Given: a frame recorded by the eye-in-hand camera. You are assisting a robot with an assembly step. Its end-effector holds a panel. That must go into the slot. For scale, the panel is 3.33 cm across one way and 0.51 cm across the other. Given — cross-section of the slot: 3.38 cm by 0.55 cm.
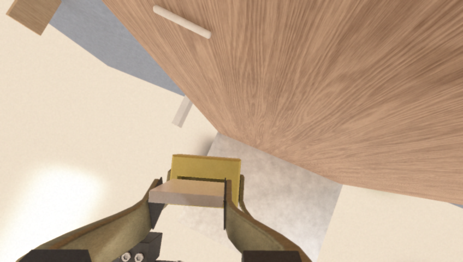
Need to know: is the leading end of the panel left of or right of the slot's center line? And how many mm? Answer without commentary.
0 mm
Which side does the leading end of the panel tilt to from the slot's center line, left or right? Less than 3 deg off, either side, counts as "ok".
ok
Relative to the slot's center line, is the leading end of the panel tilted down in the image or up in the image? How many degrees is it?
0 deg
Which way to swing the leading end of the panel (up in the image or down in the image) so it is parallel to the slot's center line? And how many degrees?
0 deg
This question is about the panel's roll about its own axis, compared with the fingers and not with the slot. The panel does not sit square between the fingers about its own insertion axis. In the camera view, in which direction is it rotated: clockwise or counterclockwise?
Clockwise
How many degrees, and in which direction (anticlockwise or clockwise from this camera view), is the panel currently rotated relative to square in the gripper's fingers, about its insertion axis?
4°, clockwise
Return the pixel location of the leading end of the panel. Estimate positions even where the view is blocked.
(198,184)
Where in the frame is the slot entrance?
(201,181)
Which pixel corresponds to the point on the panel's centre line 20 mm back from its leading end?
(192,191)
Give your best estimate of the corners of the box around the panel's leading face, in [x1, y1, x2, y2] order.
[171, 178, 225, 190]
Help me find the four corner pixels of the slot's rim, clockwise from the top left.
(177,175), (225,179), (225,187), (176,184)
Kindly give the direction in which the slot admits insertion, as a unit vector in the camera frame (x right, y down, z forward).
[-0.01, 0.09, 1.00]
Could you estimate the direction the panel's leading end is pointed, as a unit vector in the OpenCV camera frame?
[-0.01, 0.09, 1.00]
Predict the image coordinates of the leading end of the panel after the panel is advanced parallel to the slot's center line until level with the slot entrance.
(201,181)
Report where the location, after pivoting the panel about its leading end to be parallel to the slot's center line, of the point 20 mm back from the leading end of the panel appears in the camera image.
(192,191)
